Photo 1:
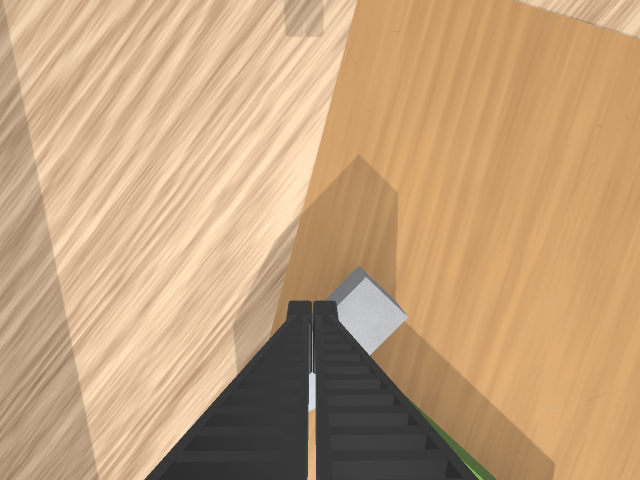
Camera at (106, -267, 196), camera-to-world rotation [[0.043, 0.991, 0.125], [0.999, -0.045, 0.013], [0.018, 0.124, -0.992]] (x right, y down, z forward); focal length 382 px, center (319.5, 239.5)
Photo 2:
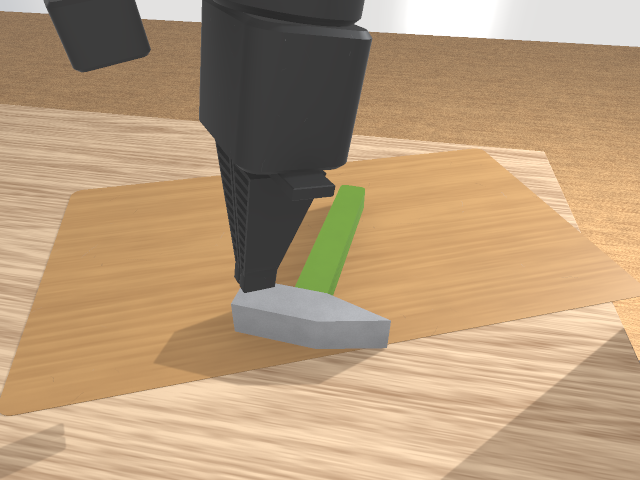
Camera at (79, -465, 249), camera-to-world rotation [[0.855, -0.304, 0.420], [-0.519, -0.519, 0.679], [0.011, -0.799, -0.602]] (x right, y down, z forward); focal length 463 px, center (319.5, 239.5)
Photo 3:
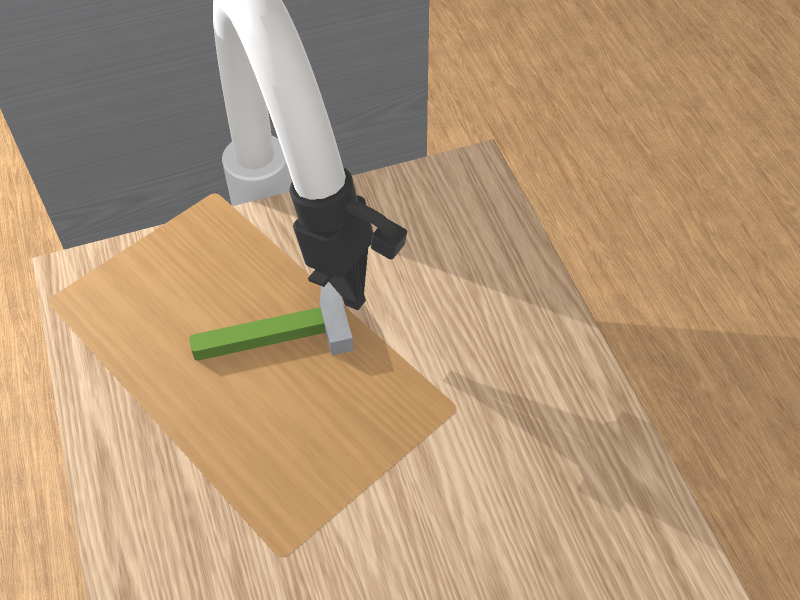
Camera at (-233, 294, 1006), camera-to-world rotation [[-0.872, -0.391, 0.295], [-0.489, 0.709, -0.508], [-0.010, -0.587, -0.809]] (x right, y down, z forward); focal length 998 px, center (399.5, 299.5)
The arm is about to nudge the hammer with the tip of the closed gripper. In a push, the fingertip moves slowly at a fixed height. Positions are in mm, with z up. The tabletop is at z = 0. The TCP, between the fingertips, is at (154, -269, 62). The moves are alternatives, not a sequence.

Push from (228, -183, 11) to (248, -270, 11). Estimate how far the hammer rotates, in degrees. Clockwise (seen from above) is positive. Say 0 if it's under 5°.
56

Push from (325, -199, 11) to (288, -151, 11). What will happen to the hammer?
It slides, and turns counterclockwise by about 15° (seen from above).

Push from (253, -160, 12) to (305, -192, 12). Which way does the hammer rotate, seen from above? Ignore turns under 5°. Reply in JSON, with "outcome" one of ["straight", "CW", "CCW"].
{"outcome": "CW"}

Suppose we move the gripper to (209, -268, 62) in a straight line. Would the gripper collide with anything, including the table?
No

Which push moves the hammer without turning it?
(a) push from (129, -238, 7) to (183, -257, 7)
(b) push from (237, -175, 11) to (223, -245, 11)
(a)

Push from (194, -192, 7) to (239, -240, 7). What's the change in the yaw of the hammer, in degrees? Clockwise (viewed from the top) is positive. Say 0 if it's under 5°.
33
